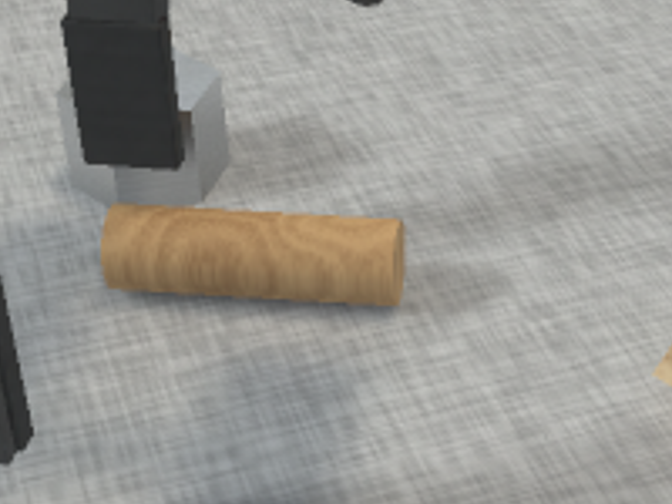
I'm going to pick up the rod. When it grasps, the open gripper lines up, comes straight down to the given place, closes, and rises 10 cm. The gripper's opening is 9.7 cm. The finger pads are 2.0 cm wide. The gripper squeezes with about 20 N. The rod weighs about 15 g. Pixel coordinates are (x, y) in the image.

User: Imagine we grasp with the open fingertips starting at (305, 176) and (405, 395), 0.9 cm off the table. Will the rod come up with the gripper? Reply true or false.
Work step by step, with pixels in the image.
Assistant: Way in: clear.
The fingers overlap it by 1.2 cm from their tips.
Width at the pads: 3.1 cm
Once gripped, the pads press on it head-on.
Weight: about 15 g
Center of mass: (256, 254), 2.2 cm horizontally from the middle of where it's gripped
The pads can hold that.
Answer: true
